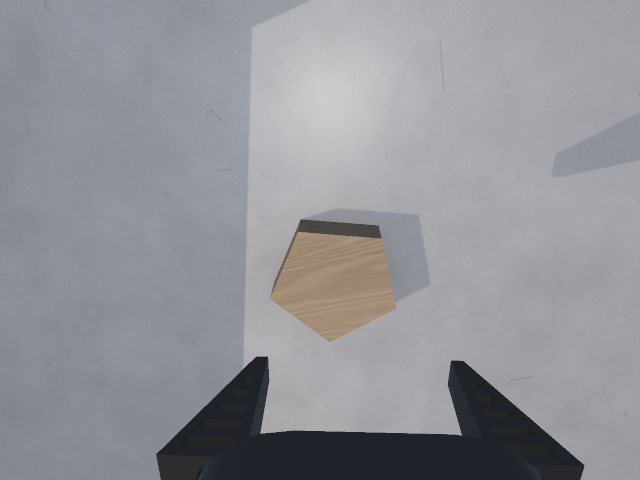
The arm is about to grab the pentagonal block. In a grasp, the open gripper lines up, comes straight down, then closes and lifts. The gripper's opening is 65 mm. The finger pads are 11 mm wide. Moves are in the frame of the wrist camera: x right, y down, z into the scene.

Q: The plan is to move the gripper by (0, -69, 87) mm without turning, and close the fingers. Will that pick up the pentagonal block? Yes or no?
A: No

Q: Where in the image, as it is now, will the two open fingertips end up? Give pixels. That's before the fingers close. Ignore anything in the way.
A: (286, 199) and (405, 200)

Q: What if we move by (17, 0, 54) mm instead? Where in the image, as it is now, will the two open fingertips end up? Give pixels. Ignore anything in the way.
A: (316, 338) and (454, 340)

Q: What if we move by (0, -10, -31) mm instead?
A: (257, 365) and (477, 369)

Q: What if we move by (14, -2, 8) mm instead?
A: (308, 358) and (481, 361)

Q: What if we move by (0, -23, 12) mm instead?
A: (272, 300) and (440, 303)

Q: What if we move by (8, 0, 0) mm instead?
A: (289, 368) and (470, 372)

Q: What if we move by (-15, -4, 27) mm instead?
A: (239, 341) and (395, 344)

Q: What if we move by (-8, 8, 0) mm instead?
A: (246, 391) and (426, 395)

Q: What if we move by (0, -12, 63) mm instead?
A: (282, 310) and (414, 312)
